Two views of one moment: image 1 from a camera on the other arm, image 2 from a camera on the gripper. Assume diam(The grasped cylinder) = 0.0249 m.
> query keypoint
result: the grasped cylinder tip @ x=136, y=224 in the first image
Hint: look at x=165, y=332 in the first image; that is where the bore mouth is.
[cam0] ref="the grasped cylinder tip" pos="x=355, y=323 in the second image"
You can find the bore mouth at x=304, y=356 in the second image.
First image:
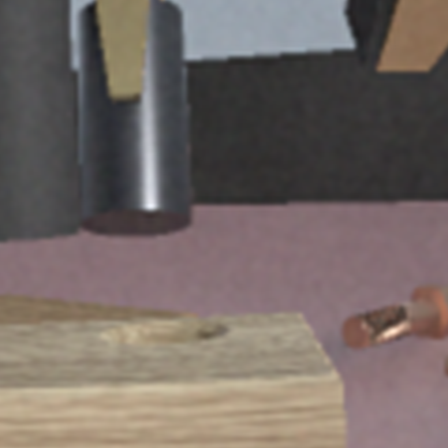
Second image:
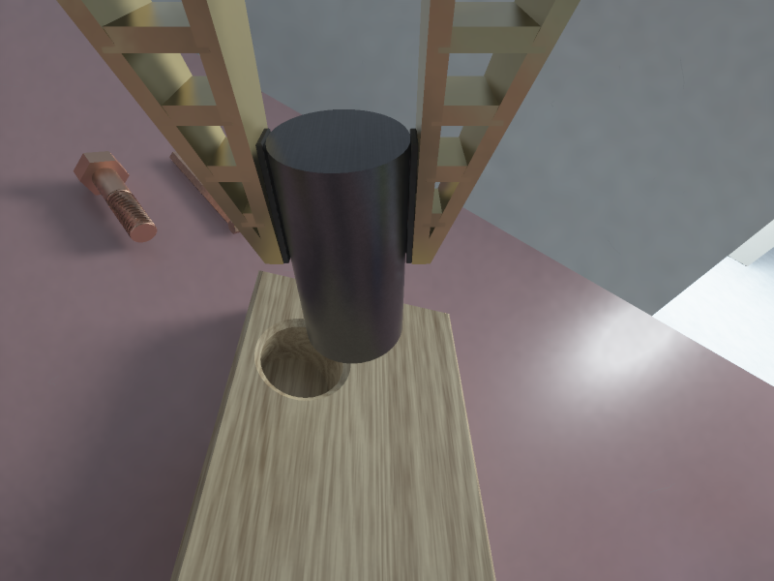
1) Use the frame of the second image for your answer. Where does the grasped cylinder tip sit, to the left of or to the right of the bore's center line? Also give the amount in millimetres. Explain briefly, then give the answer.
Tip at x=355, y=323, bore at x=304, y=356
Gap along the axis ≈ 26.1 mm
Pushed straight in, it lands at x=330, y=375
Its miss has a component of 31.1 px to the right
Scale that way ≈ 3.28 px/mm
Offset = 31.1 / 3.28 = 9.5 mm
Final answer: Right, 9.5 mm
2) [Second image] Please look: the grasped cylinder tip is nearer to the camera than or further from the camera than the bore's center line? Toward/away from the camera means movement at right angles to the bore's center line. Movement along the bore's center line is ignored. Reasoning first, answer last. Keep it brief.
The second image: tip at x=355, y=323, bore at x=304, y=356
The first image: tip at x=136, y=224, bore at x=165, y=332
Let g be the gap along the axis, d the offset away from the second image's camera, and s the offset to the right in the second image
s ≈ 9.5 mm
In the second image it looks 12.1 mm out along the axis: 0.57 g + 0.82 d - 0.05 s = 12.1
In the first image it looks 24.1 mm out along the axis: 0.98 g - 0.05 d - 0.17 s = 24.1
Solving: g = 26.1 mm, d = -2.8 mm
Final answer: Nearer
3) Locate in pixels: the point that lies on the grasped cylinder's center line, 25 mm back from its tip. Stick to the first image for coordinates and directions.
x=133, y=117
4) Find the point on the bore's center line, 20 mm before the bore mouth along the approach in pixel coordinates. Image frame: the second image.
x=319, y=316
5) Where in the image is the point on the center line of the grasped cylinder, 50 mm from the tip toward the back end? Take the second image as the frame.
x=338, y=137
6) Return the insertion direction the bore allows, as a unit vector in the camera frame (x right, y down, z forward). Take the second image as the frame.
[-0.34, 0.66, 0.67]
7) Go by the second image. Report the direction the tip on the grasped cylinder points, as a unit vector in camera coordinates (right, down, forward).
[0.00, 0.71, 0.71]
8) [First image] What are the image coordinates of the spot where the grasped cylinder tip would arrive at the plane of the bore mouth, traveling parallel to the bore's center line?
x=141, y=340
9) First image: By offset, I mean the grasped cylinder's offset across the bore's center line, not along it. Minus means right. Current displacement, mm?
5.4 mm
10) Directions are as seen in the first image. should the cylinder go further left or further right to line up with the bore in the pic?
further right
